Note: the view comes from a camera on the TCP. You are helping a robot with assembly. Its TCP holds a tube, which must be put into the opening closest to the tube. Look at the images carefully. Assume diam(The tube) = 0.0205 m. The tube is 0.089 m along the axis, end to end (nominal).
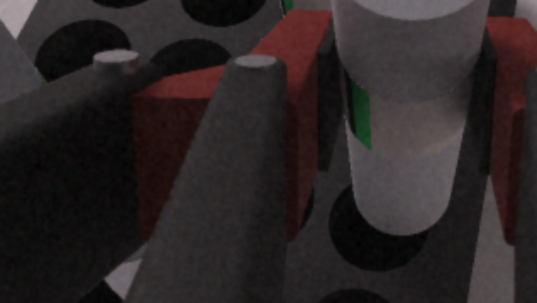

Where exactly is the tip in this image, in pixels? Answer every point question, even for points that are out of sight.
[402, 189]
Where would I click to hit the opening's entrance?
[379, 221]
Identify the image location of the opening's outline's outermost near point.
[378, 271]
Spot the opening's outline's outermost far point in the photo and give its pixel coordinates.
[379, 174]
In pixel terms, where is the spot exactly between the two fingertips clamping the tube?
[407, 65]
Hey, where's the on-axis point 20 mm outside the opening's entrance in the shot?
[378, 185]
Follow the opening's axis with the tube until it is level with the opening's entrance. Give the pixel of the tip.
[402, 196]
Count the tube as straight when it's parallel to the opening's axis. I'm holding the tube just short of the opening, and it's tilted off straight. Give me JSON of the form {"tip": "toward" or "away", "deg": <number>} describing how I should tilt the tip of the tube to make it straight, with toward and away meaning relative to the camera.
{"tip": "toward", "deg": 3.3}
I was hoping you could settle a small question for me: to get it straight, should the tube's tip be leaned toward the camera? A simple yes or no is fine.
Yes
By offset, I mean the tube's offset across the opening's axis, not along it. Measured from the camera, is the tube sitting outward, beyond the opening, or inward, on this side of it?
Outward
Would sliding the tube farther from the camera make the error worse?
Yes
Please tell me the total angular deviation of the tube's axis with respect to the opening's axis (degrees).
3.3
